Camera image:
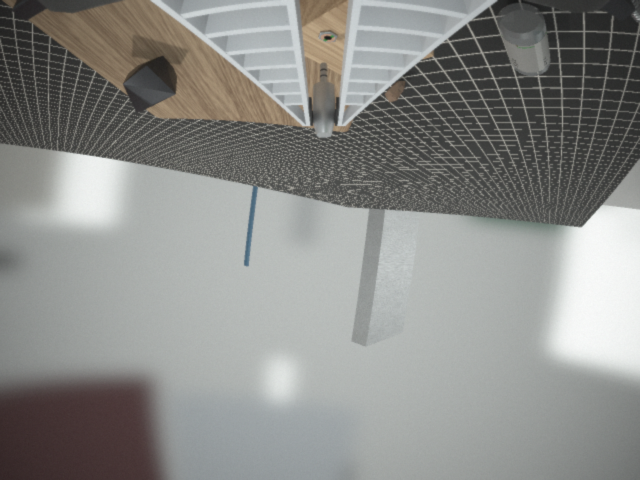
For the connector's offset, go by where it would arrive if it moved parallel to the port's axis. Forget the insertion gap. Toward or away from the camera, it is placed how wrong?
Too far away from the camera

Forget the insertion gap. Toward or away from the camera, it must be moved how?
Toward the camera

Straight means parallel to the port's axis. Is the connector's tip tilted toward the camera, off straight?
No.

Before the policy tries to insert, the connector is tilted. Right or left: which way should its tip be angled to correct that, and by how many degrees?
Right, 7 degrees
